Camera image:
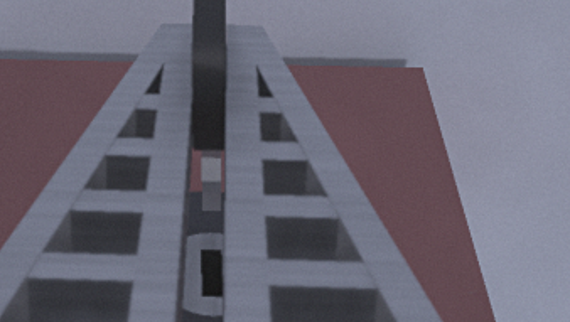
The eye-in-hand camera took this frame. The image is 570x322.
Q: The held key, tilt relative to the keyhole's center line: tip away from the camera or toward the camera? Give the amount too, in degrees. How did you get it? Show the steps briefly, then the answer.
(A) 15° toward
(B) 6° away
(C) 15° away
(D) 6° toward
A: Tip at (212,203)
30 mm back along its center line: (210,55)
If it were straight, that would be at (223,7)
The difference has a component of 41.0 px toward the camera
At about 5.4 px/mm, that's 41.0 / 5.4 = 7.6 mm
Its back end leans asin(7.6 / 30) = 15° that way, so its tip points away from the camera
Answer: C

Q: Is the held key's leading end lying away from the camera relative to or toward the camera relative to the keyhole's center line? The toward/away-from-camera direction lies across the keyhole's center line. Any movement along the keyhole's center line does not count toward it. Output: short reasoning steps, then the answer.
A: Tip at (212,203), keyhole at (211,273)
Gap along the axis ≈ 3.5 mm
Pushed straight in, it lands at (211,223)
Its miss has a component of 49.7 px away from the camera
Scale that way ≈ 6.01 px/mm
Offset = 49.7 / 6.01 = 8.3 mm
Answer: Away

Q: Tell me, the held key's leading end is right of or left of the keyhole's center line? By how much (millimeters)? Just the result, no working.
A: Left, 0.5 mm

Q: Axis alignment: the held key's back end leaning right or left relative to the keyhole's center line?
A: Left

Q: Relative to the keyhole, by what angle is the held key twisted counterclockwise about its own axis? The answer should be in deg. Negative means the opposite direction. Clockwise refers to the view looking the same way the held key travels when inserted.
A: -2
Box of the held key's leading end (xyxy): [203, 195, 221, 211]
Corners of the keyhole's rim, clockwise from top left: (200,249), (221,250), (223,297), (201,297)
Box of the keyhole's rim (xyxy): [200, 249, 223, 297]
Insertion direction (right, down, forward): [-0.03, 0.84, 0.54]
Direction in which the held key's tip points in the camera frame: [0.03, 0.68, 0.74]
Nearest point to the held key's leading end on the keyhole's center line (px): (213,253)
